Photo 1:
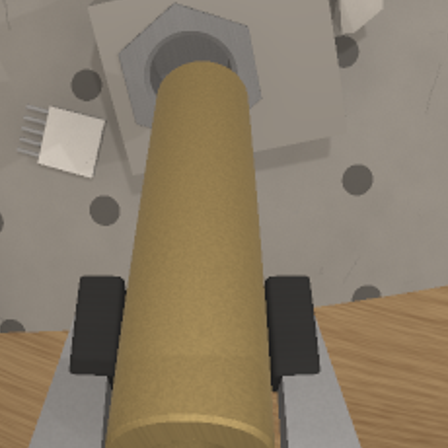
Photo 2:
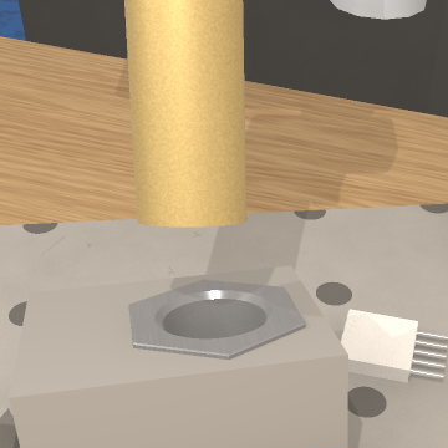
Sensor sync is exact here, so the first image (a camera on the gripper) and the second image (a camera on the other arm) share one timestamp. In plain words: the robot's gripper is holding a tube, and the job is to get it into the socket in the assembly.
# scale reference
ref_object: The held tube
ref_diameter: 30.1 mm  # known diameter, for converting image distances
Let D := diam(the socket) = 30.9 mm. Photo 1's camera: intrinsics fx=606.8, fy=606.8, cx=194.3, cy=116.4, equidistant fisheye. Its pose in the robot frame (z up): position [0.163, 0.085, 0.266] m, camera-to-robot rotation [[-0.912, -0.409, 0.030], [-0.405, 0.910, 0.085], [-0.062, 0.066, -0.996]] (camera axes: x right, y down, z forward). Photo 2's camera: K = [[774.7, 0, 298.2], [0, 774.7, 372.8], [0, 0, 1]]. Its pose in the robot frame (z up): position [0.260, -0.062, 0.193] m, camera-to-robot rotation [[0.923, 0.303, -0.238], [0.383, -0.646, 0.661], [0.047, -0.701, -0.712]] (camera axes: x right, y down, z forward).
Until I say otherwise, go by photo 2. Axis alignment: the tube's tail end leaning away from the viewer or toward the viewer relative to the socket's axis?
away
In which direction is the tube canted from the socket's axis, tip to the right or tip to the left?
left
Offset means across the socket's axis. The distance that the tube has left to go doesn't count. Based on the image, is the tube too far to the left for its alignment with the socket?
Yes
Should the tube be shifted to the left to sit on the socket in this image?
No
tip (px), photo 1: (202, 102)
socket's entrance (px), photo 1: (190, 76)
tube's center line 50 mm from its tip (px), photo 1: (199, 201)
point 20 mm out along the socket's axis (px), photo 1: (190, 93)
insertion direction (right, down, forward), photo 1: [0.00, -0.35, 0.94]
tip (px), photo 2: (192, 220)
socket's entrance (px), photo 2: (214, 313)
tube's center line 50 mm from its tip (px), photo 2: (185, 25)
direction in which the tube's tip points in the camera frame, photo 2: [0.00, 0.96, 0.29]
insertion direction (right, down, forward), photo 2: [0.02, 0.88, 0.48]
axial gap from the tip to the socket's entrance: 28 mm
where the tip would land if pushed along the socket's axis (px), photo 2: (200, 313)
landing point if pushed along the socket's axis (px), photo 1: (201, 77)
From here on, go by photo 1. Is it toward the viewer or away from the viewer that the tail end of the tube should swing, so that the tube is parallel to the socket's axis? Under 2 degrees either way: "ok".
toward
